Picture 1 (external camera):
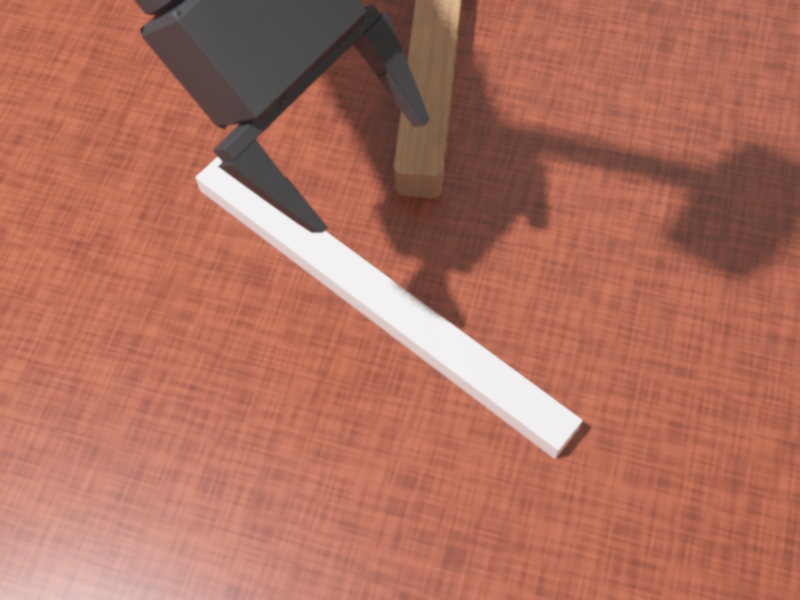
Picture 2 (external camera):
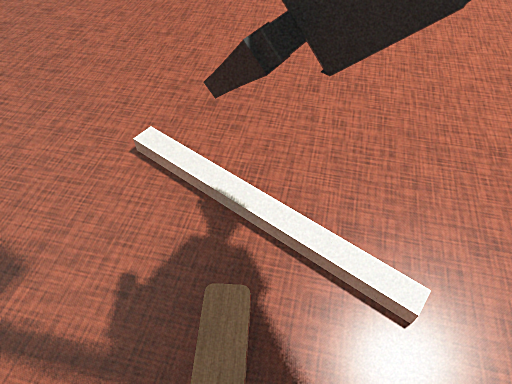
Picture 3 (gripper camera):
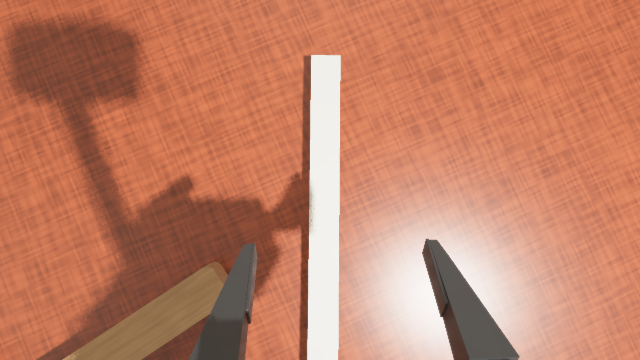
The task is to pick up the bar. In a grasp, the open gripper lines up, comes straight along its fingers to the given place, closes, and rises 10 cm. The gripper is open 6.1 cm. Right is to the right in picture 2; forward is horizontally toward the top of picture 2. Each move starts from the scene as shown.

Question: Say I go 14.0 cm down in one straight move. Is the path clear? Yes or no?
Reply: No

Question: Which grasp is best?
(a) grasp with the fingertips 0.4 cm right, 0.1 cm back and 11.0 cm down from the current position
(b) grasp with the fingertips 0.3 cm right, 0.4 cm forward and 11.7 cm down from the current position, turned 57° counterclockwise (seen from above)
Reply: (a)

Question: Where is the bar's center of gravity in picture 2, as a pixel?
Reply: (258, 208)

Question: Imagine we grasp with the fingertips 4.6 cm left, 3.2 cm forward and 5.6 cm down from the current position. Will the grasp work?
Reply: No.

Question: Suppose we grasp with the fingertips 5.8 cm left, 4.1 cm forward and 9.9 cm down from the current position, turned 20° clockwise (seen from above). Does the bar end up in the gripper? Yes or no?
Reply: No

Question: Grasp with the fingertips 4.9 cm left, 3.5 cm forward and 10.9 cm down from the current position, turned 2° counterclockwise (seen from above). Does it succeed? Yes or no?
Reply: Yes

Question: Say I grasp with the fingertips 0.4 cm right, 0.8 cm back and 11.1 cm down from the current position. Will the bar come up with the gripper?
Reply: Yes

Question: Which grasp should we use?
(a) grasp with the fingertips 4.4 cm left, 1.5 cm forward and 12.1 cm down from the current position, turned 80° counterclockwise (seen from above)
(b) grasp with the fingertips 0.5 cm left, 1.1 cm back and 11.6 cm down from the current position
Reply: (b)
